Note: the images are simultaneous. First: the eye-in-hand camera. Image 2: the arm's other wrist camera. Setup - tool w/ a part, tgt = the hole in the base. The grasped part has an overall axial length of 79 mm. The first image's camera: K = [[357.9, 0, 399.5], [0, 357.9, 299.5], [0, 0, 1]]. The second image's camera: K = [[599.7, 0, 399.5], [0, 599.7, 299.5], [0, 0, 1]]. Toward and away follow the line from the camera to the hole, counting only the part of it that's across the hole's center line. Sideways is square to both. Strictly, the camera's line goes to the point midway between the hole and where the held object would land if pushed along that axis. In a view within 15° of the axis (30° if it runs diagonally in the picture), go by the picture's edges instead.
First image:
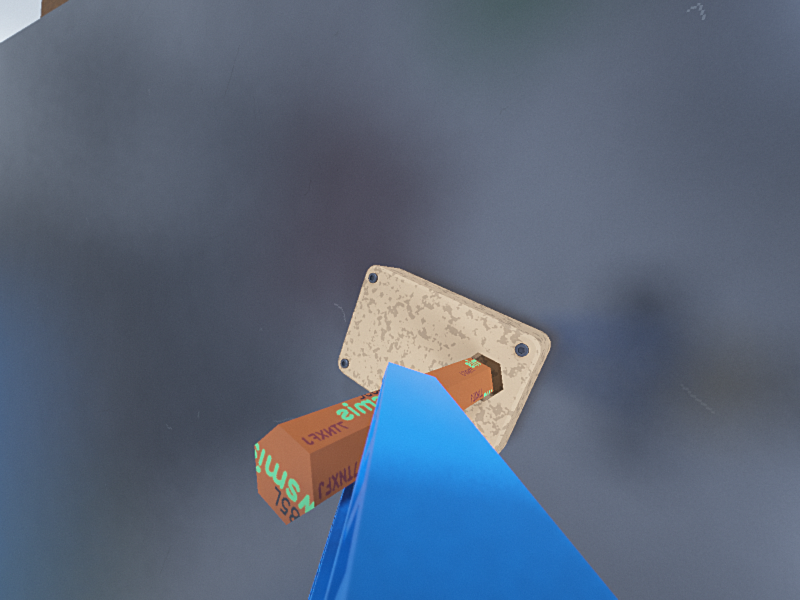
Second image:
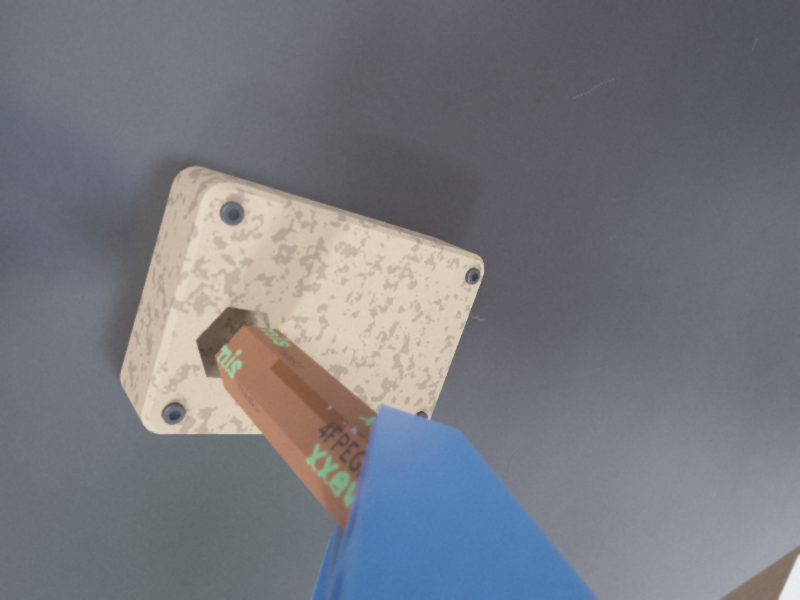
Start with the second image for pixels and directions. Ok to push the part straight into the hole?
Yes. It's lined up and straight, so guide it straight in.
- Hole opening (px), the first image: (480, 376)
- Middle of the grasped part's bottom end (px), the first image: (473, 379)
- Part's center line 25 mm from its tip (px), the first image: (440, 396)
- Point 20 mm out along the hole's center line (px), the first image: (457, 388)
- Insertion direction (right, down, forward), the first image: [0.54, 0.00, 0.84]
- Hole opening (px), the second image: (237, 344)
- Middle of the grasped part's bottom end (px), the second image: (251, 358)
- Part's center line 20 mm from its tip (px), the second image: (298, 405)
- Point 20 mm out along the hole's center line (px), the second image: (280, 387)
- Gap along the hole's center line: 7 mm
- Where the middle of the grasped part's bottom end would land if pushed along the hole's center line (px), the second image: (238, 345)
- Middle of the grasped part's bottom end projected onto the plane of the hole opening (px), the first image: (480, 376)
